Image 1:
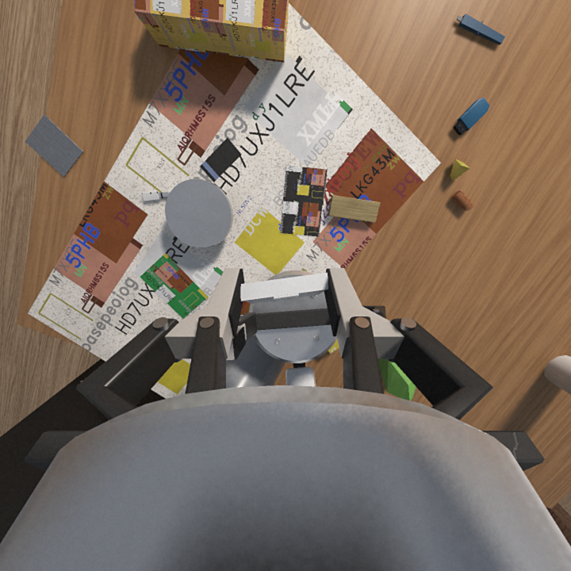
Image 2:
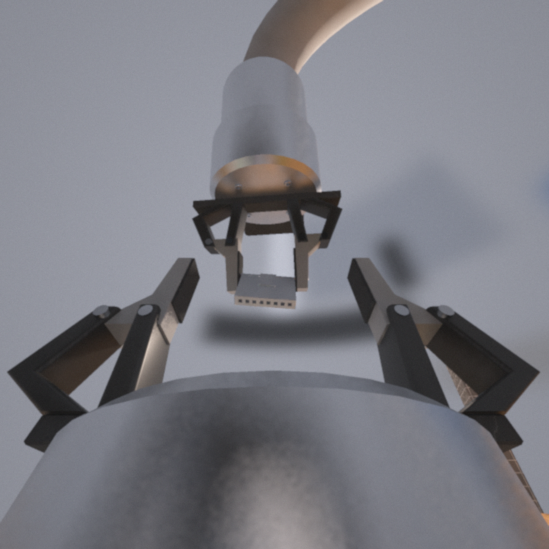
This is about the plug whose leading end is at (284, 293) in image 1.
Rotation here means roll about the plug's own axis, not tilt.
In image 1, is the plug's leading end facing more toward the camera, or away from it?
Away
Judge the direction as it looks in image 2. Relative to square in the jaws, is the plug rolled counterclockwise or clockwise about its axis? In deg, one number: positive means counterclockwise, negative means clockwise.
-8
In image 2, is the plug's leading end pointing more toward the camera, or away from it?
Toward
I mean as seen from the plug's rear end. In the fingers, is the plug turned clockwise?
No
